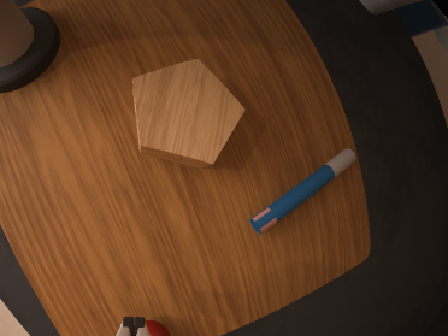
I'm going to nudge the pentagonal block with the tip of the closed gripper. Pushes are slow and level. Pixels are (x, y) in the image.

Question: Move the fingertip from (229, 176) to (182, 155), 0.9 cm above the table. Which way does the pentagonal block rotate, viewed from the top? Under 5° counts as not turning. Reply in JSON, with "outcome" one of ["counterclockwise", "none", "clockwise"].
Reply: {"outcome": "clockwise"}
